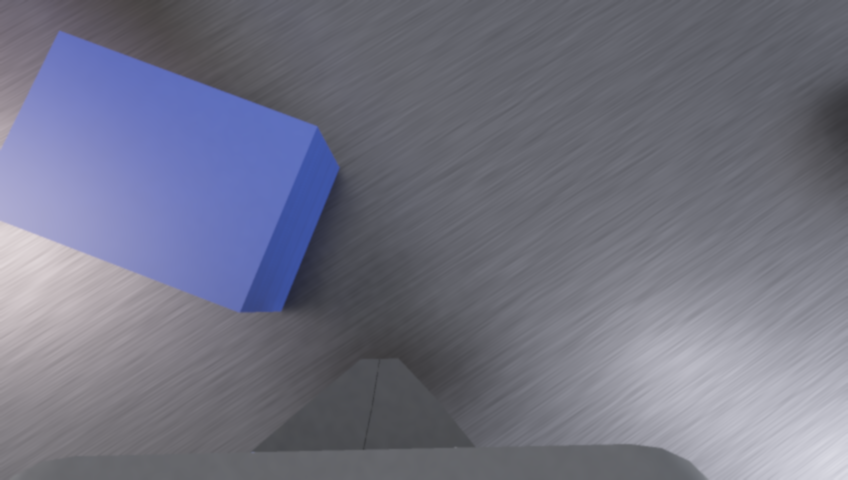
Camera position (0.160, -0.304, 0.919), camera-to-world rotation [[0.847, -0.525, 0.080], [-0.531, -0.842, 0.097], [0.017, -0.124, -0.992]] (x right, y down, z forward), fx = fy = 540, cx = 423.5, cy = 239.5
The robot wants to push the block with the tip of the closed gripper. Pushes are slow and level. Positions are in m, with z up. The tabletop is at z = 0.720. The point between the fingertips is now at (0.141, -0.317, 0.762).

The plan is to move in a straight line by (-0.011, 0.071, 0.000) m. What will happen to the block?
It slides, and turns counterclockwise by about 10° (seen from above).

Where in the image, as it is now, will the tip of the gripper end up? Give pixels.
(221, 193)
